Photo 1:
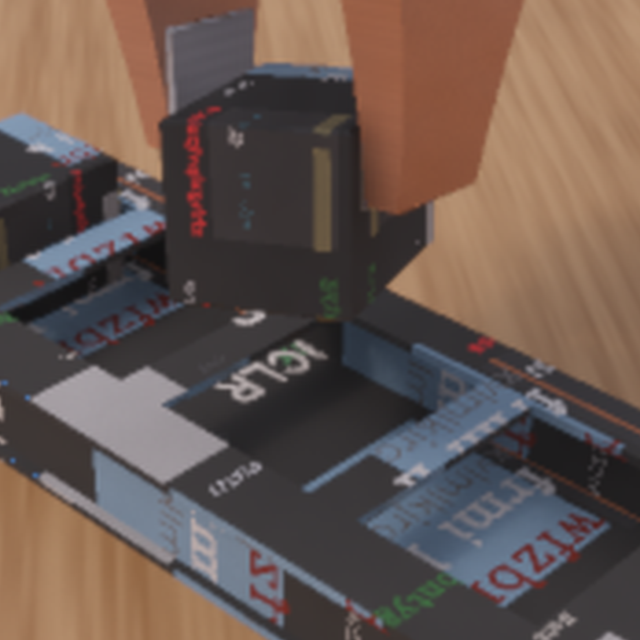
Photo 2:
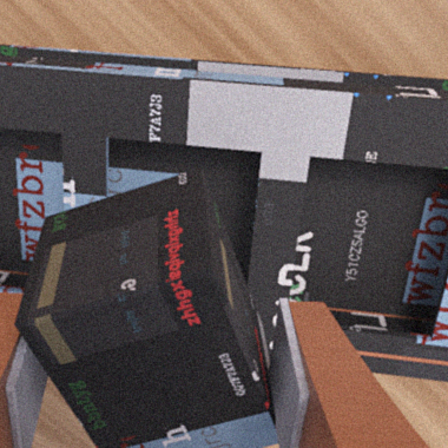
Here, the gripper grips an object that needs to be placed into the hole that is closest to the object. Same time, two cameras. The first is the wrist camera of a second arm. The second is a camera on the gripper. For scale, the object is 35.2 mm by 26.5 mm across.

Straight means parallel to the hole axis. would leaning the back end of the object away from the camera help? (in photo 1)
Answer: no

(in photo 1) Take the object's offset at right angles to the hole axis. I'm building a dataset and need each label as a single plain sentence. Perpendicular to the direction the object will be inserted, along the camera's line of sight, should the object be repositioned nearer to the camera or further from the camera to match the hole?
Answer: It should be repositioned further from the camera.

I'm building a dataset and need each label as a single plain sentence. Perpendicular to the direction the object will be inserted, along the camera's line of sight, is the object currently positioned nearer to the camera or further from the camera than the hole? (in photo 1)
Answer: It is positioned nearer to the camera.

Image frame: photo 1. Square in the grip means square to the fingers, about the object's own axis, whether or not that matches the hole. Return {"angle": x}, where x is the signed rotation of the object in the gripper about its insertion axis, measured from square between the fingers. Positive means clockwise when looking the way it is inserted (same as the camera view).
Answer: {"angle": -22}

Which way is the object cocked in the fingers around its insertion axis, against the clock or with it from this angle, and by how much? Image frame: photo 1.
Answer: Against the clock, 22°

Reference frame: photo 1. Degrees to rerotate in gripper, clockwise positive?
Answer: +22°

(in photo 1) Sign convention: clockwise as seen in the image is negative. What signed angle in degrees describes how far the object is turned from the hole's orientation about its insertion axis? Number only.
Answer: 22

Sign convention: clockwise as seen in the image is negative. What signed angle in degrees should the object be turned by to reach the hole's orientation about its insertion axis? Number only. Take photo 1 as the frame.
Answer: -22

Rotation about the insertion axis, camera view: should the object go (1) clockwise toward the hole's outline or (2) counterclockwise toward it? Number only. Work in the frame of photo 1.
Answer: 1

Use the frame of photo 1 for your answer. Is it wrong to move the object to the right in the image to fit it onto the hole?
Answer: No

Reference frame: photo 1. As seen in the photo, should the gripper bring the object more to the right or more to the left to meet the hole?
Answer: It should bring it more to the right.

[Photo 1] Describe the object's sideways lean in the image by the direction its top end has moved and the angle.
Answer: Left, 2°

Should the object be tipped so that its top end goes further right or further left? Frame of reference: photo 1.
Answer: right
